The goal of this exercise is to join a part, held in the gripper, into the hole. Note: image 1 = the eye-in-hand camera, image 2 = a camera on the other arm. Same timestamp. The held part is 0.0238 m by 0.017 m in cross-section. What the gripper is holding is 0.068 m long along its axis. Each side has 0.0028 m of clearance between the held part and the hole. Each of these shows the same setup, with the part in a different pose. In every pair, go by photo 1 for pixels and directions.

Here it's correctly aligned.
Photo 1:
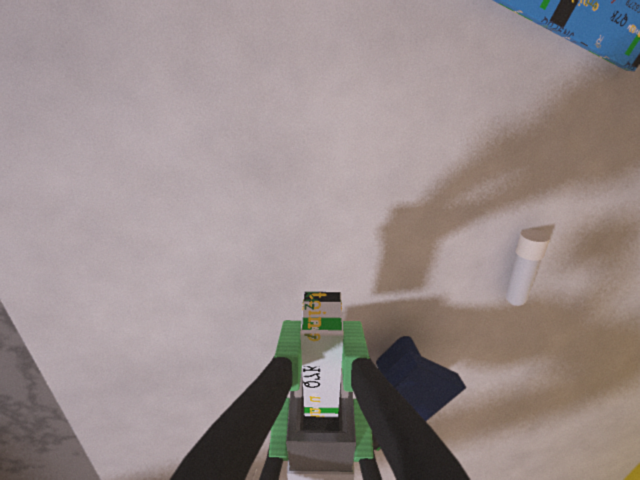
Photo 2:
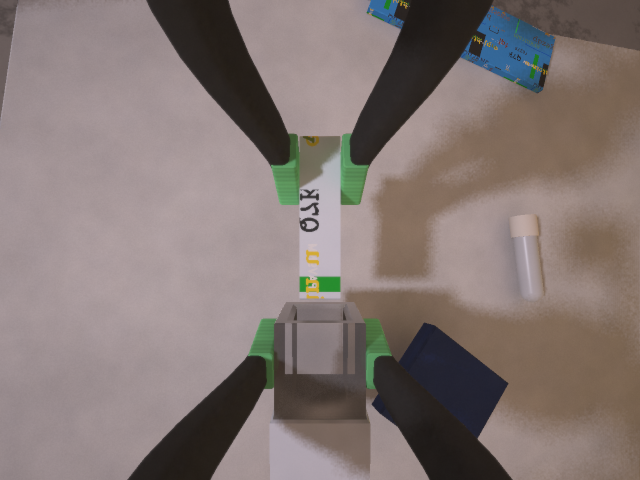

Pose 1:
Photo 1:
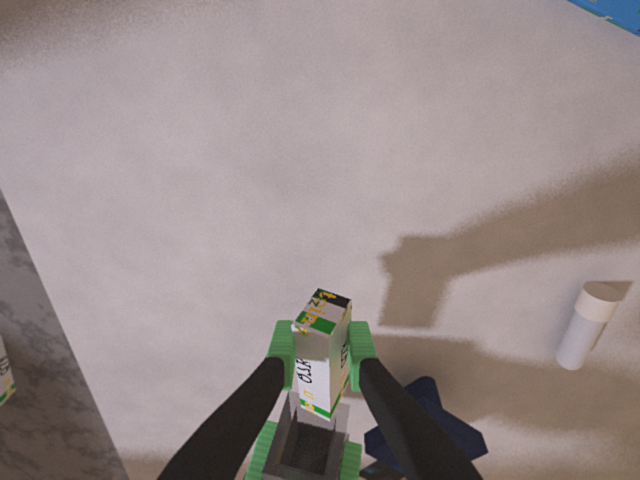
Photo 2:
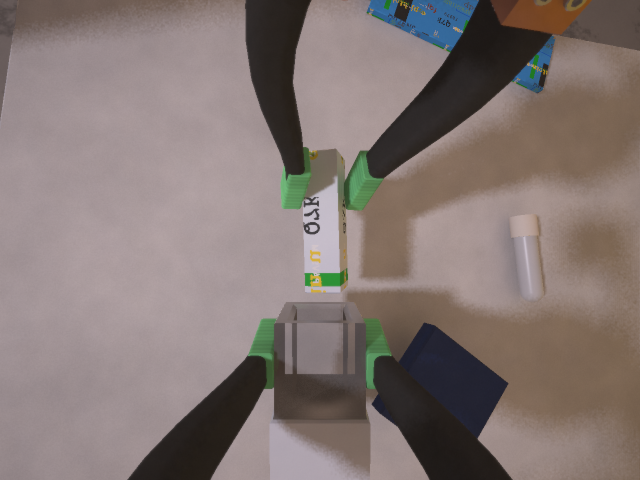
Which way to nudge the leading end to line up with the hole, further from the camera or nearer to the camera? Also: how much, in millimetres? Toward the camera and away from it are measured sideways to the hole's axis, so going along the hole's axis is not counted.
nearer, 18.2 mm
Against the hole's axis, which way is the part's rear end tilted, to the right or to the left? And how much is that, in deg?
left, 1.6°
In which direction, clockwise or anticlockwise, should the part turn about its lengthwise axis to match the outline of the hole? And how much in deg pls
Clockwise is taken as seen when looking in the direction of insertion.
anticlockwise, 13.3°
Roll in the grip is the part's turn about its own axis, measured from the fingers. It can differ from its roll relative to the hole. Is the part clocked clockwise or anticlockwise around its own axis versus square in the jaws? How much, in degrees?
clockwise, 26.2°
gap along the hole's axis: 6.7 mm

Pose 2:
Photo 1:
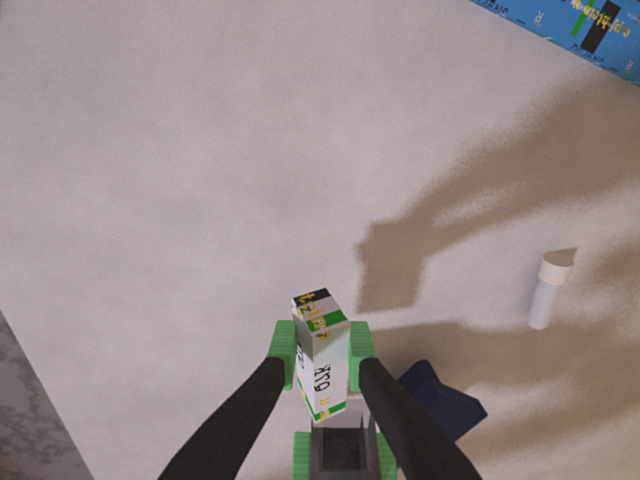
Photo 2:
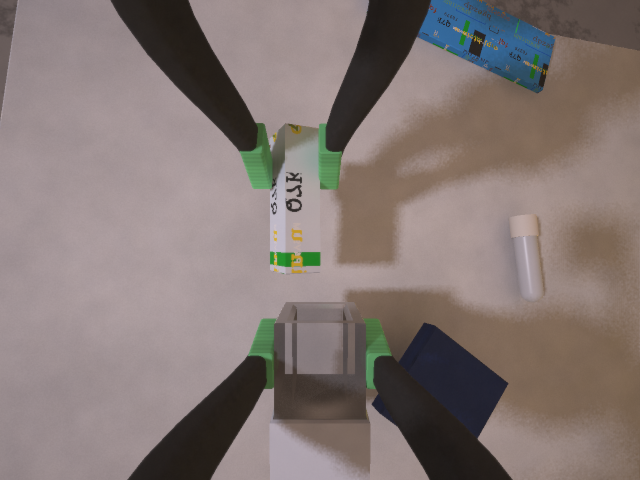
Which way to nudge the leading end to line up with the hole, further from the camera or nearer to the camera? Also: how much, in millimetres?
nearer, 12.0 mm
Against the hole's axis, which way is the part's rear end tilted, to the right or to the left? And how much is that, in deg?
left, 0.5°
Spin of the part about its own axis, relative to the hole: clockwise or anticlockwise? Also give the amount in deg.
anticlockwise, 24.9°
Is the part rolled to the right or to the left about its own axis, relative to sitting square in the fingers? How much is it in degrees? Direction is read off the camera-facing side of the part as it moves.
right, 24.9°
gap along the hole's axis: 16.3 mm

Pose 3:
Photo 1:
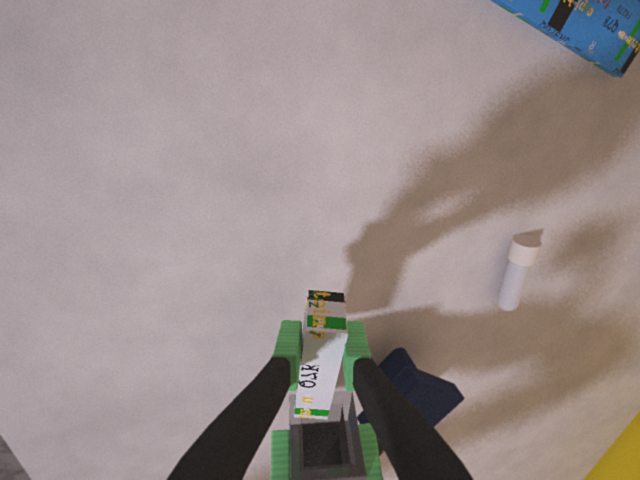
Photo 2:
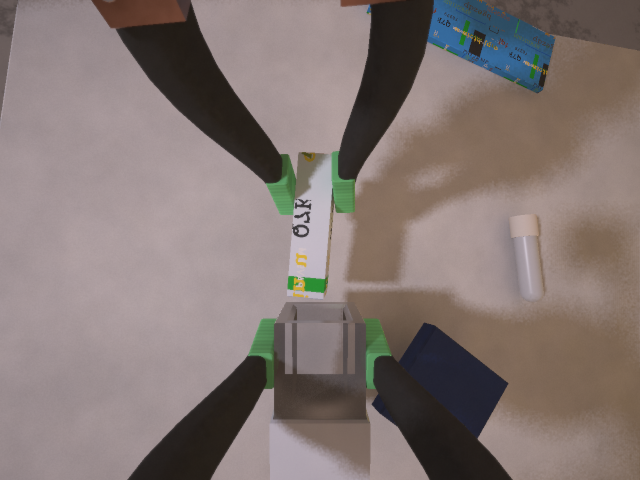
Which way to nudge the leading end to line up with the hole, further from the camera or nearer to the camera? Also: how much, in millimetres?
nearer, 15.4 mm
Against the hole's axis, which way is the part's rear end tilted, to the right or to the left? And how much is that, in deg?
right, 4.5°
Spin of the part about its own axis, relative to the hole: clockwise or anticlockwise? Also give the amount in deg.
clockwise, 5.5°
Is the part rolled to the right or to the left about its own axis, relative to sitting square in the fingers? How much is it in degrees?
right, 0.1°
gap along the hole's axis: 4.7 mm
